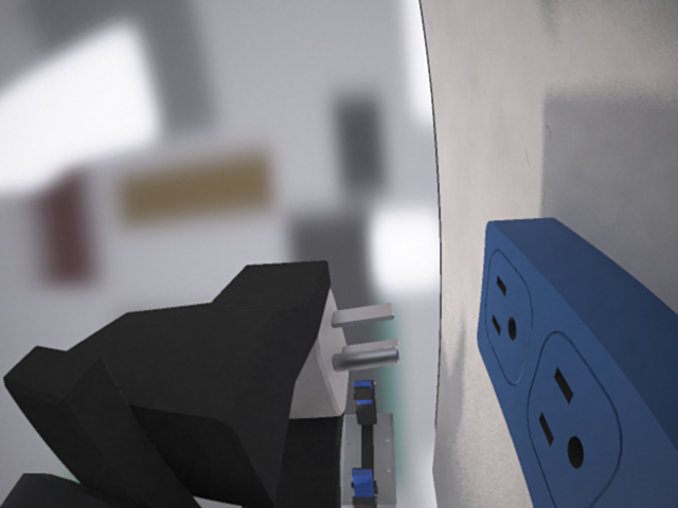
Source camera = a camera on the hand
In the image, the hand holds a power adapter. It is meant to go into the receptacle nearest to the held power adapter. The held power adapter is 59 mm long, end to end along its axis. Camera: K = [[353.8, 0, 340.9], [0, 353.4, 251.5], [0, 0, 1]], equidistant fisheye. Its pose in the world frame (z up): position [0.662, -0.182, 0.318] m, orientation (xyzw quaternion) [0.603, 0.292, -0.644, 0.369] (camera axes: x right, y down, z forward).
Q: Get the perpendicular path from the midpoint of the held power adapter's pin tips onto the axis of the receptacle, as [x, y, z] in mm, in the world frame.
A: [-2.2, 5.5, 0.0]
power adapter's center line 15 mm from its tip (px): (342, 348)
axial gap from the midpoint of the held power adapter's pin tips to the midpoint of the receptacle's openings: 29 mm
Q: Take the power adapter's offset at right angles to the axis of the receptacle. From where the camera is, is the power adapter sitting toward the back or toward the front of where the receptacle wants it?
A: back
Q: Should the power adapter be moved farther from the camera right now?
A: No
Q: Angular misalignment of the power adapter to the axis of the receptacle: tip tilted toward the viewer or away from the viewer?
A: toward
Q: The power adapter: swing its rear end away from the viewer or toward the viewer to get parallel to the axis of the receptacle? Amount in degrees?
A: toward, 4.3°
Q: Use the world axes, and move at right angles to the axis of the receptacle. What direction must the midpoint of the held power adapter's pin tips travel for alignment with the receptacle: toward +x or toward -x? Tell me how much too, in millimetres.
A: -x, 2 mm
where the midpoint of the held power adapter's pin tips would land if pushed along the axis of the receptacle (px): (500, 331)
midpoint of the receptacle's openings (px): (504, 315)
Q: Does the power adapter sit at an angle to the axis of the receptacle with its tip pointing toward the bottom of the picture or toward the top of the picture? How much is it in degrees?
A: up, 4.9°
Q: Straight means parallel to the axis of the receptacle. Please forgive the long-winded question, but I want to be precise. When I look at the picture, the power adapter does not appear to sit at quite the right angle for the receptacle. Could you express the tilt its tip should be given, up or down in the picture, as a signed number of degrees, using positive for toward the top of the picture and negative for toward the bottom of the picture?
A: -4.9°
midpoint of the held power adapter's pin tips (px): (397, 340)
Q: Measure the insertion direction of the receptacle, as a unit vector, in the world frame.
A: [0.00, 0.00, -1.00]
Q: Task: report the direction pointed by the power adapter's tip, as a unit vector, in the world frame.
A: [-0.05, 0.10, -0.99]
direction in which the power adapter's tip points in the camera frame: [0.97, -0.17, -0.15]
